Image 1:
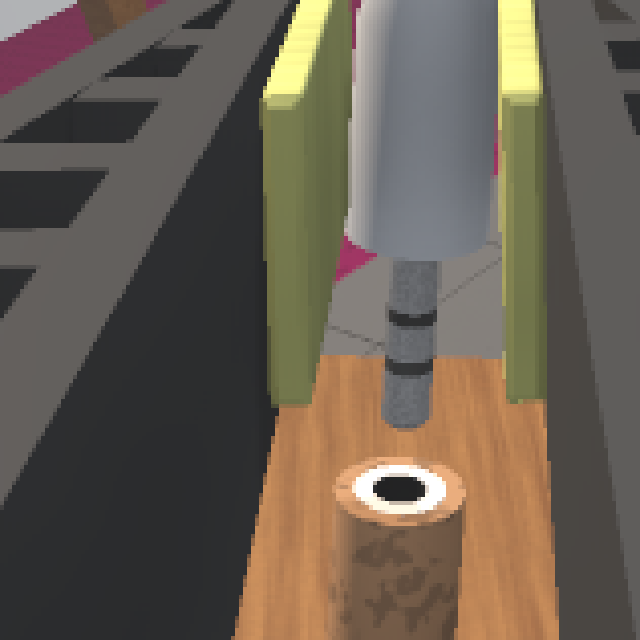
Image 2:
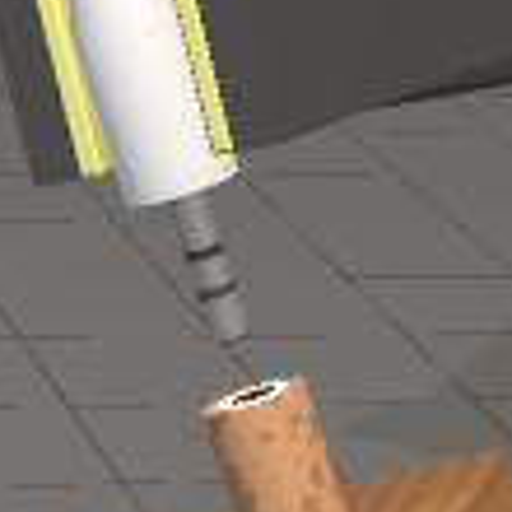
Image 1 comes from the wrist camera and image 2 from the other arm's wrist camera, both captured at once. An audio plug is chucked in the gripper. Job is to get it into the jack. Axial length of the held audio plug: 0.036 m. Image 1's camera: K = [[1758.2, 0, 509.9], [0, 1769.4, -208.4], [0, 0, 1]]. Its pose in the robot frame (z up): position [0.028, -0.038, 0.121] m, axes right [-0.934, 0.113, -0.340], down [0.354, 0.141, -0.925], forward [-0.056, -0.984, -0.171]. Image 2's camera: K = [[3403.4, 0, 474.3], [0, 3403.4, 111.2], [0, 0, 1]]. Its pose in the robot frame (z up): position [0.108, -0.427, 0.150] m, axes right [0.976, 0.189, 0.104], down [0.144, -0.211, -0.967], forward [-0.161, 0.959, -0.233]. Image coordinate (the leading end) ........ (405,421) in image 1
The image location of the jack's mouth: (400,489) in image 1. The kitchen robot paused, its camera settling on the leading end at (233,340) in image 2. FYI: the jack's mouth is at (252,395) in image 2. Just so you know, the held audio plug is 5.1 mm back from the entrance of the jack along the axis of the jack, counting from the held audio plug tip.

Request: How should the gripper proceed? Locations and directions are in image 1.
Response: It's lined up and straight, so push it straight in.
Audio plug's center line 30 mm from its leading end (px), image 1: (431,6)
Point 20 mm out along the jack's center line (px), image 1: (416,219)
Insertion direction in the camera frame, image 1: [-0.07, 0.99, 0.14]
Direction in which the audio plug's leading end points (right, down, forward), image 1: [-0.07, 0.99, 0.14]
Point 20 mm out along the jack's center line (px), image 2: (180,177)
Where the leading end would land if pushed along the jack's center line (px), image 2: (252,395)
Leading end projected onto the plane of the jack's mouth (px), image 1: (401,490)

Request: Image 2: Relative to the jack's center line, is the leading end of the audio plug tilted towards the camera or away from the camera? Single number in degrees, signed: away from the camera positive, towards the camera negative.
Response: 0
